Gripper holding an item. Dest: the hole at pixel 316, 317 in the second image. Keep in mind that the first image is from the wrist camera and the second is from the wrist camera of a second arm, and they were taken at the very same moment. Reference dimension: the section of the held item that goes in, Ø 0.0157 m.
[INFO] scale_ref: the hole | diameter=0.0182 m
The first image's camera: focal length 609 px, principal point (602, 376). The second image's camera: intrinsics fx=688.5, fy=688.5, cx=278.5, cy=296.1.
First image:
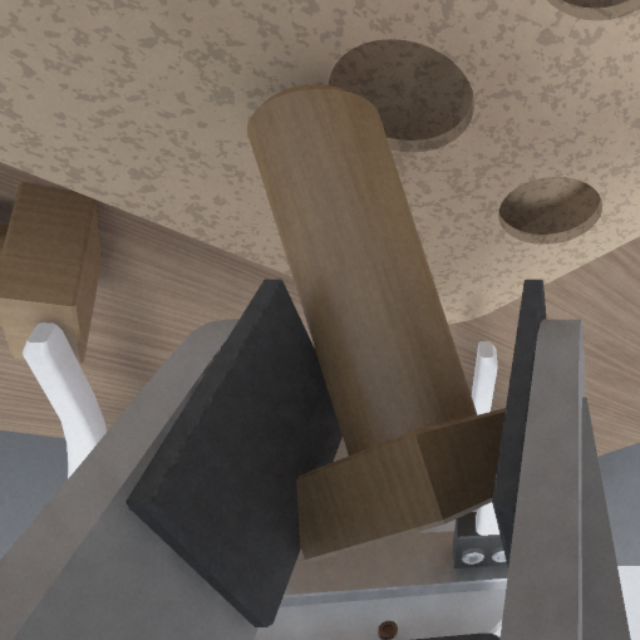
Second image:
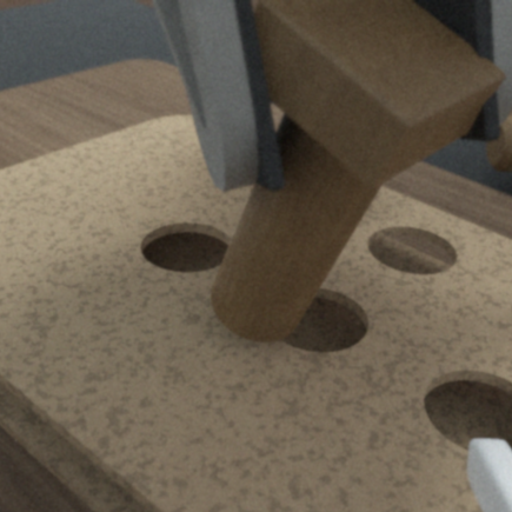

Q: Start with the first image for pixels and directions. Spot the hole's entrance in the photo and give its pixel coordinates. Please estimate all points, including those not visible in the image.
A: (404, 101)
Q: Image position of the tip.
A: (312, 114)
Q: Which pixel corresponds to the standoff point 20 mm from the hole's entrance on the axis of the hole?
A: (410, 225)
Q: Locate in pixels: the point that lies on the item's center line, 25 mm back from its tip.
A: (371, 299)
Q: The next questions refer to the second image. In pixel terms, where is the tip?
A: (252, 309)
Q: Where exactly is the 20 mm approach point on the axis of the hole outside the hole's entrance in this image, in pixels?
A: (329, 217)
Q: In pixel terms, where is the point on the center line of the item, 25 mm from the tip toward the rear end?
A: (304, 207)
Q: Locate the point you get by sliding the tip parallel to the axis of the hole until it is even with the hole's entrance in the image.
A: (252, 319)
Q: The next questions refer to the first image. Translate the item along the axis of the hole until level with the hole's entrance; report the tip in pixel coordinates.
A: (312, 100)
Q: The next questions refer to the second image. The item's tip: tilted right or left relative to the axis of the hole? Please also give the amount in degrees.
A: 16° left
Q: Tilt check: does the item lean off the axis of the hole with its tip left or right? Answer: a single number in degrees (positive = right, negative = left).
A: -16
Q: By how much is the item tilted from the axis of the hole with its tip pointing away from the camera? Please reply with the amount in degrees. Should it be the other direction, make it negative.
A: 14
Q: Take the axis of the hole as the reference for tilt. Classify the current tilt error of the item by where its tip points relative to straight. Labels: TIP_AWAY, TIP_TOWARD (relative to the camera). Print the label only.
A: TIP_AWAY
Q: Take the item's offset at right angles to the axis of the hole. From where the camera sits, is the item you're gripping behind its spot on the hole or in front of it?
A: In front
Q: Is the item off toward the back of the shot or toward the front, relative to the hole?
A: Toward the front
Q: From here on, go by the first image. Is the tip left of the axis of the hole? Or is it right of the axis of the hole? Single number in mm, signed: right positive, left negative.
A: -11.0
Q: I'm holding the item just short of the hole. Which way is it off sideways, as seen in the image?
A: Left.
